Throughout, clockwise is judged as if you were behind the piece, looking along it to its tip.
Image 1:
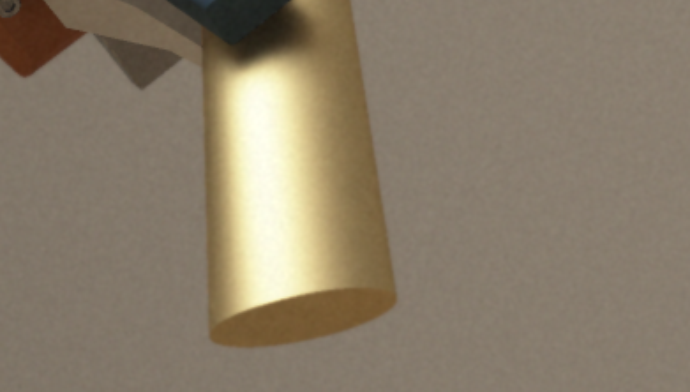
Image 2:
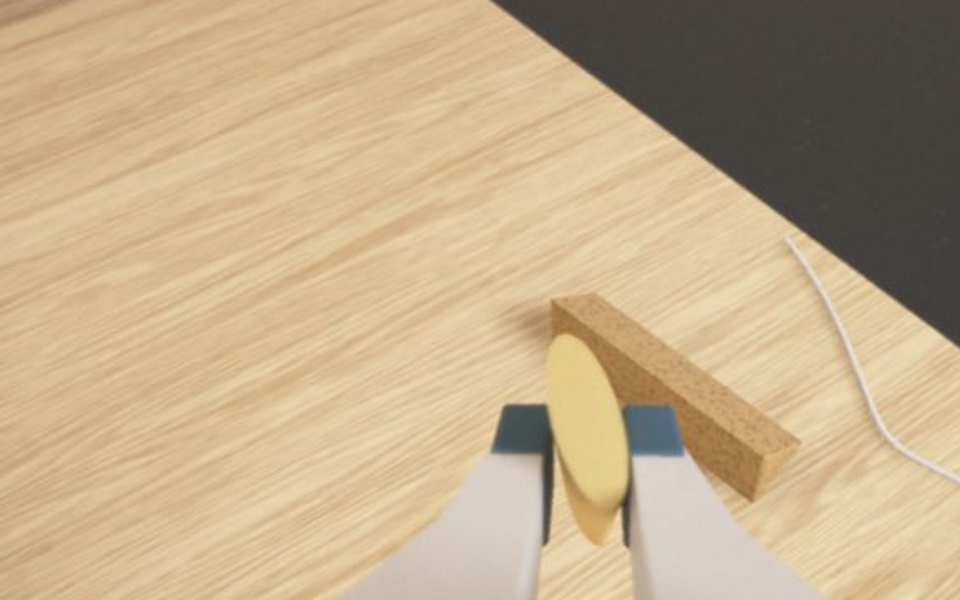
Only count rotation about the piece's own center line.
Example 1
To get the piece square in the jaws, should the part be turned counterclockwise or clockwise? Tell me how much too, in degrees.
16° clockwise
